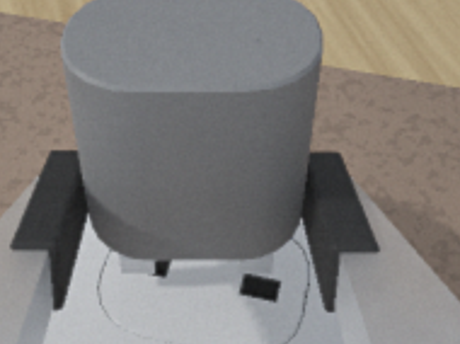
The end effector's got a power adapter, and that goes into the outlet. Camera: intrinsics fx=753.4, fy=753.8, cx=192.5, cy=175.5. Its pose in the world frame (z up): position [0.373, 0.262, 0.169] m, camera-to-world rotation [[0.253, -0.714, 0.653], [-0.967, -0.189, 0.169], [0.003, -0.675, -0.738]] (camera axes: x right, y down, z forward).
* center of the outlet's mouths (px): [205, 275]
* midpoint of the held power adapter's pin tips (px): [196, 267]
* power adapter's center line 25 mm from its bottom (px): [194, 175]
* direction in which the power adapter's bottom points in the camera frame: [0.02, 0.69, 0.72]
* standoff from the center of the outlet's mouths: 4.4 mm
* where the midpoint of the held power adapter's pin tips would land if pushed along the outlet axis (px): [196, 280]
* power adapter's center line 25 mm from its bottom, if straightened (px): [197, 178]
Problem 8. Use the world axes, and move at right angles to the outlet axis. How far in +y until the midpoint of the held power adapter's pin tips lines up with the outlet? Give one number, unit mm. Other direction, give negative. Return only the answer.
-1.3
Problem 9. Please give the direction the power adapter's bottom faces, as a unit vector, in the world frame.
[-0.02, -0.02, -1.00]
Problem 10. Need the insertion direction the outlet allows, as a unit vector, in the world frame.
[0.00, 0.00, -1.00]
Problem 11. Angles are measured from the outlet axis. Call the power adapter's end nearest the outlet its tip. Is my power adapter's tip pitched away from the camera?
No.
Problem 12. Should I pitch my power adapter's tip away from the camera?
Yes.
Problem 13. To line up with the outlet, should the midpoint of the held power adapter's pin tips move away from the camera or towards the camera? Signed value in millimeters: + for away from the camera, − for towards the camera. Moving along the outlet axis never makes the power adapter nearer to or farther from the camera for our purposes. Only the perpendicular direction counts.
+1.2
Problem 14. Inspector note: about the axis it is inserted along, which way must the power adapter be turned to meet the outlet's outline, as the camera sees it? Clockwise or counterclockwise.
clockwise
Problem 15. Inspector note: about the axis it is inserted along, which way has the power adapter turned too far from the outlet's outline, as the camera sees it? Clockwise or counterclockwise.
counterclockwise
